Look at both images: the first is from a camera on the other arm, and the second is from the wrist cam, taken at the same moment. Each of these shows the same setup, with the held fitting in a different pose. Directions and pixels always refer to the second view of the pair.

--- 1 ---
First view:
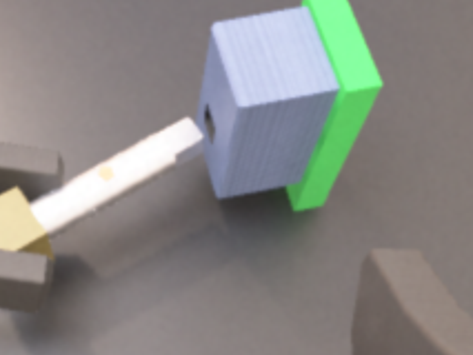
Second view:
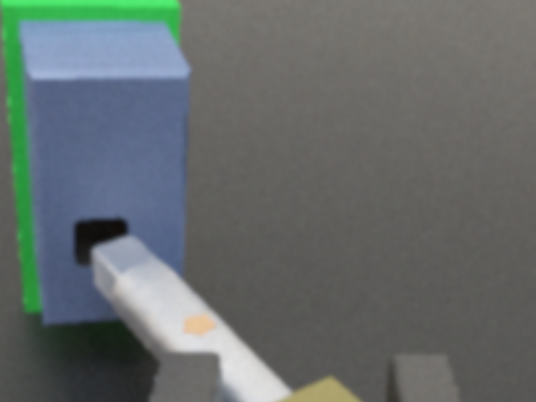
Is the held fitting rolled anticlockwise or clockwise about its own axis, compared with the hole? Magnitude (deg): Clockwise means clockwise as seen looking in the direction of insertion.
Anticlockwise, 5°
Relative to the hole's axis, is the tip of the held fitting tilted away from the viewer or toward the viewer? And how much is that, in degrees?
Toward, 5°
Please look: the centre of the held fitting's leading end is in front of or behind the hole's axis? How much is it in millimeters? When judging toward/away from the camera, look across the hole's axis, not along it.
Behind, 1.5 mm
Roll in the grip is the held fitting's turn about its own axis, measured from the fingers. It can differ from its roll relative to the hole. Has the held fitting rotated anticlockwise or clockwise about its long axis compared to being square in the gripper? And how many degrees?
Clockwise, 2°

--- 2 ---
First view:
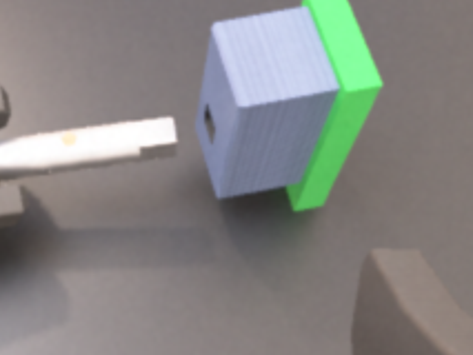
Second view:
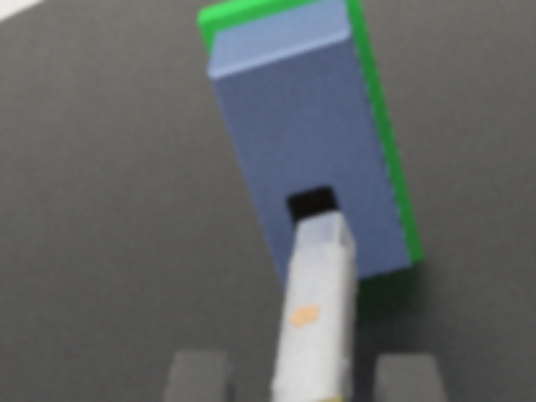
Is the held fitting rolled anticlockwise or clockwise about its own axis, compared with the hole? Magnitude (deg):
Anticlockwise, 5°
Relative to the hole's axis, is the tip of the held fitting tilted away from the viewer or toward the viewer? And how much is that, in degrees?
Toward, 7°
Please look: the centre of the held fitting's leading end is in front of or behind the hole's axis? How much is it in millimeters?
In front, 0.4 mm

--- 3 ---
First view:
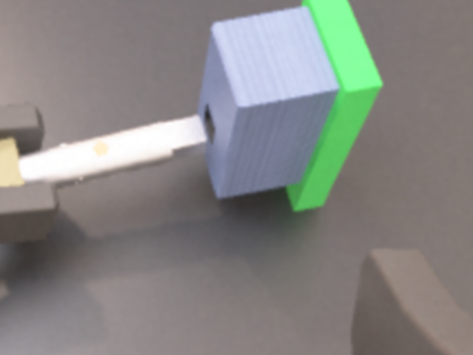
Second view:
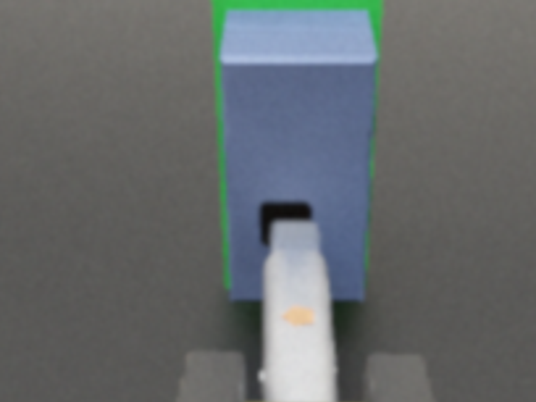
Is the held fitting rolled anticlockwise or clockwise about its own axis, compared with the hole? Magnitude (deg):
Clockwise, 2°
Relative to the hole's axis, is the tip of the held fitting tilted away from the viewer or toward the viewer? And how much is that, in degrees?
Toward, 3°
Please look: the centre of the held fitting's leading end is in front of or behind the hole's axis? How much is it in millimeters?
Behind, 2.0 mm
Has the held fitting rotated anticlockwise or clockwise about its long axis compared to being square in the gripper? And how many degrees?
Clockwise, 2°

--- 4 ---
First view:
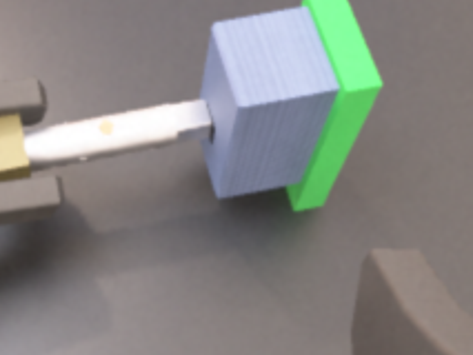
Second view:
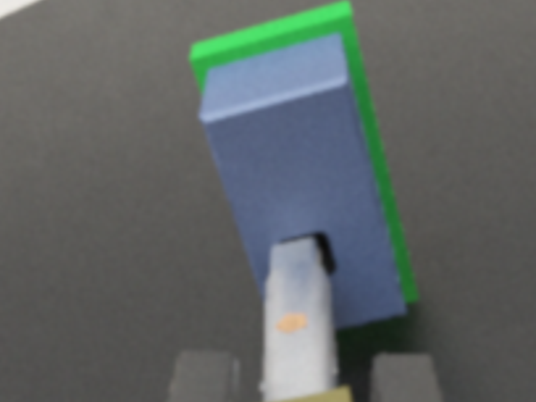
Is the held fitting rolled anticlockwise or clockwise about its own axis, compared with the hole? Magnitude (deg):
Clockwise, 2°
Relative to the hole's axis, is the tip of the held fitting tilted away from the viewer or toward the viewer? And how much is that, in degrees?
0°
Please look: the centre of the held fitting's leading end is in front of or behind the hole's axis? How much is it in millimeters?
Behind, 0.3 mm
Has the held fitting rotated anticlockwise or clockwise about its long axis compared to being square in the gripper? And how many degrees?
Anticlockwise, 15°

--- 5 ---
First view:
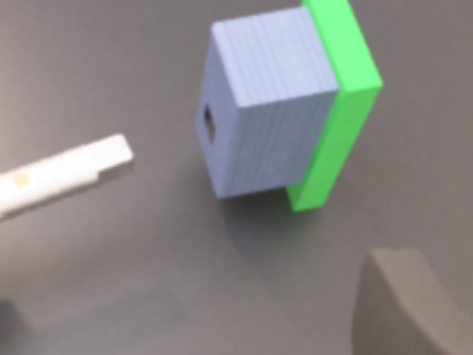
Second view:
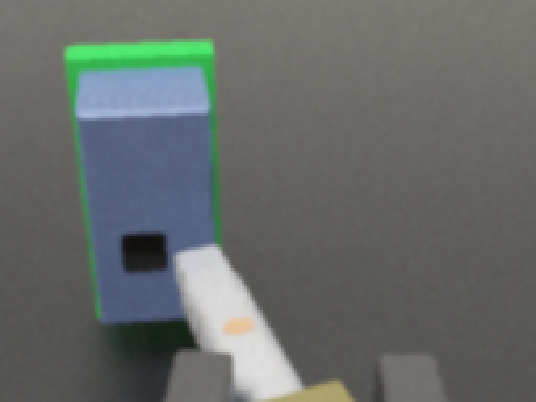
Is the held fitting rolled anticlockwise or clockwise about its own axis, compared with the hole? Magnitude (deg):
Anticlockwise, 4°
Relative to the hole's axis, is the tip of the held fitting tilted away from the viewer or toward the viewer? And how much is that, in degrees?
0°
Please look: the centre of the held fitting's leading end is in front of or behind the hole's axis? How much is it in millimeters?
In front, 9.2 mm

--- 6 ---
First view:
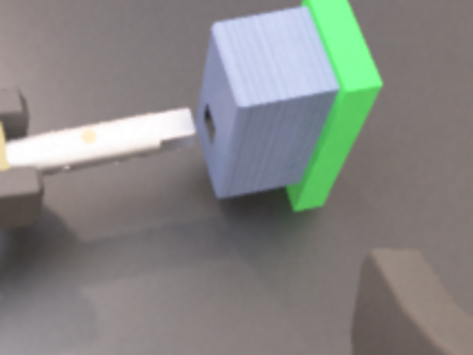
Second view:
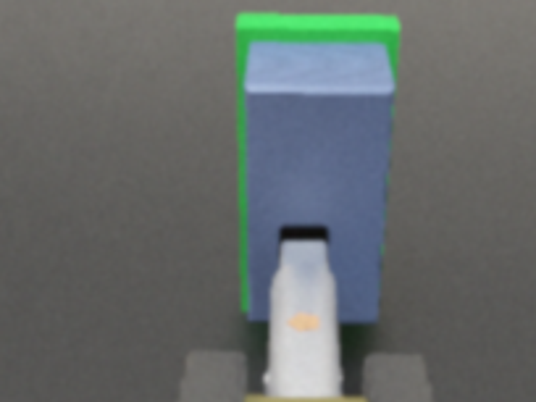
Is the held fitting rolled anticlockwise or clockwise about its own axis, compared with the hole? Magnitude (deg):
0°
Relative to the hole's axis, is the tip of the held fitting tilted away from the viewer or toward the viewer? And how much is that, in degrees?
0°
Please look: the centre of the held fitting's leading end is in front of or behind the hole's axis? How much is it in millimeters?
0.0 mm
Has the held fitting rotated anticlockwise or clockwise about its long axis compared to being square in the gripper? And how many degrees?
0°
